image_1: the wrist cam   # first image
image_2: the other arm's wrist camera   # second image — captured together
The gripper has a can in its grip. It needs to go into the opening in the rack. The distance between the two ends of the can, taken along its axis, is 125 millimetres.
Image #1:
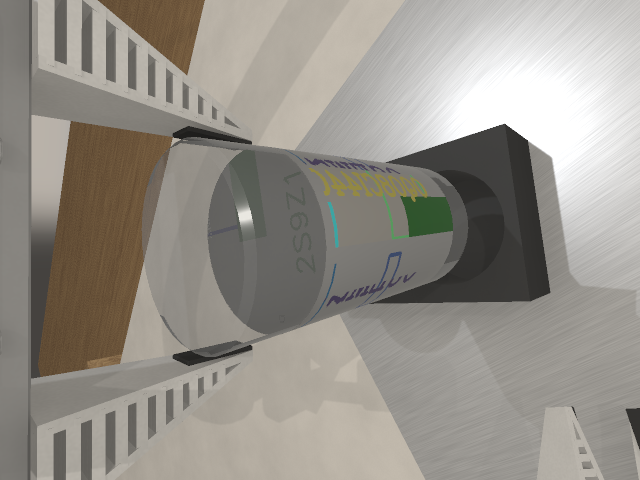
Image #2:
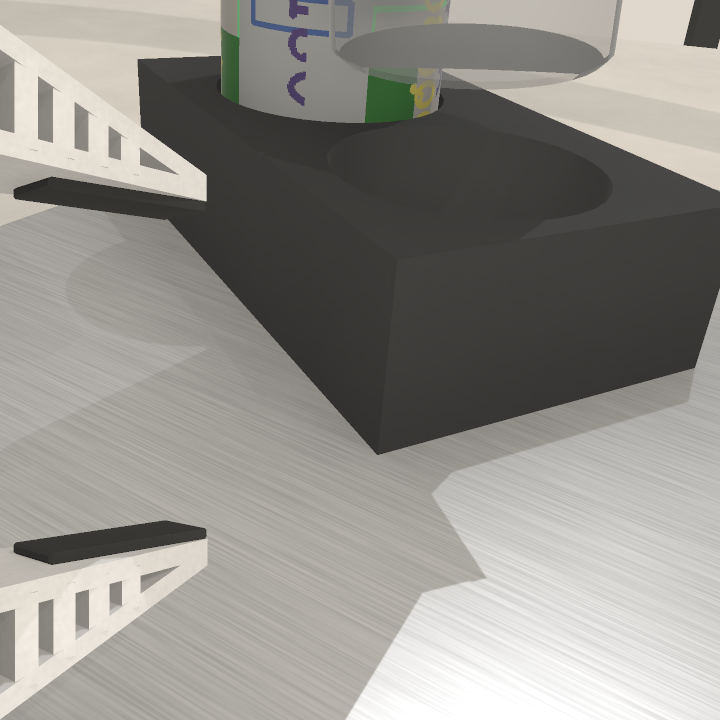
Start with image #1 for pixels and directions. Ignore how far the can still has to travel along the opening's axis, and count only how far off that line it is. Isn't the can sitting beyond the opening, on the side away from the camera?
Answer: Yes
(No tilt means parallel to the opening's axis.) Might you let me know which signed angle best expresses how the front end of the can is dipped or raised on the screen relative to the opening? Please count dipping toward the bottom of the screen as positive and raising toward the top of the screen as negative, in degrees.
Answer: -5°
